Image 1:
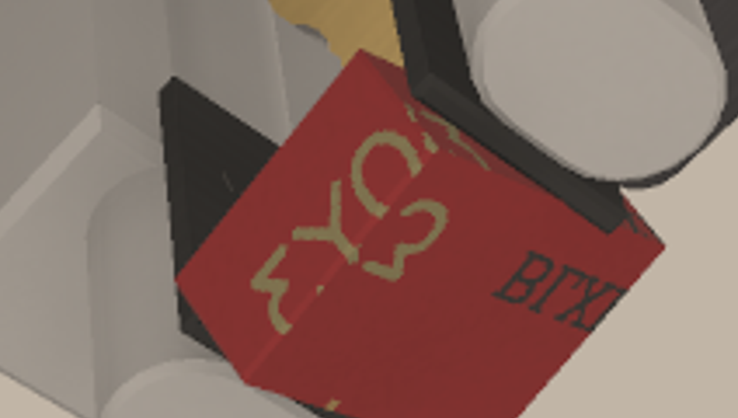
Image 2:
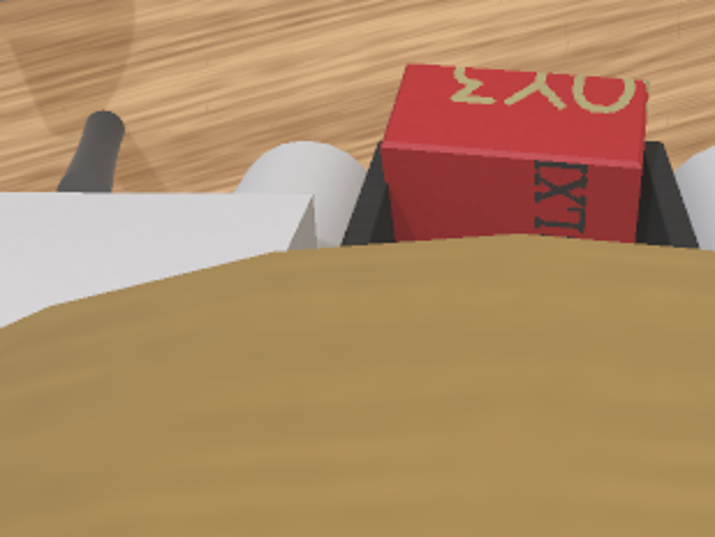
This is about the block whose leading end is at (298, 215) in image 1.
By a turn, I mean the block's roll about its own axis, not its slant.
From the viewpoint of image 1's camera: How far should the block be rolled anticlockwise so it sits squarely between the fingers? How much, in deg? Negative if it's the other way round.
-7.3
